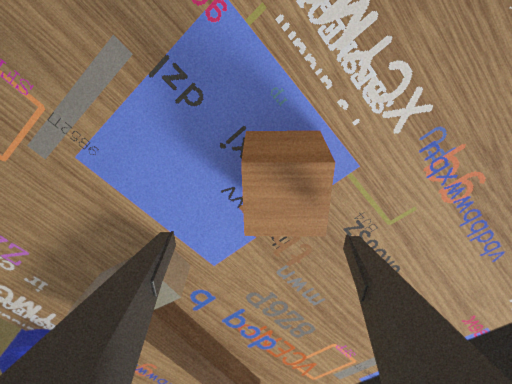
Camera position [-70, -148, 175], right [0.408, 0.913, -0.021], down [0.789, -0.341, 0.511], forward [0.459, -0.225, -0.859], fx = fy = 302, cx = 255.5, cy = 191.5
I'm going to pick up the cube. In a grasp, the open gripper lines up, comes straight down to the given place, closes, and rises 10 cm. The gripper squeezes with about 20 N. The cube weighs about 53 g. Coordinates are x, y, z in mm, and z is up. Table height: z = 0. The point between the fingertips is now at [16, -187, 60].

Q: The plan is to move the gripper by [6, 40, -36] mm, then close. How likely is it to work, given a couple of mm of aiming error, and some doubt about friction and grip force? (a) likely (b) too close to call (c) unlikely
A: c
